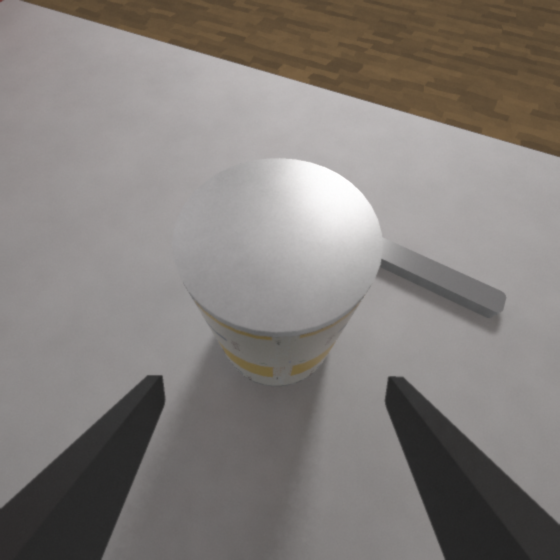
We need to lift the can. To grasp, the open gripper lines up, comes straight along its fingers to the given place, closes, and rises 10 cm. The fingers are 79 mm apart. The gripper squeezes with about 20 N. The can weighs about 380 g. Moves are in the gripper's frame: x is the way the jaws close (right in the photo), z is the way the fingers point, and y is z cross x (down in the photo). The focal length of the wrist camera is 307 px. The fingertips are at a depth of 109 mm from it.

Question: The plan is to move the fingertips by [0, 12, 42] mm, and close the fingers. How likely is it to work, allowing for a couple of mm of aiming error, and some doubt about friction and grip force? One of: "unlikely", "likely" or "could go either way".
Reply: unlikely
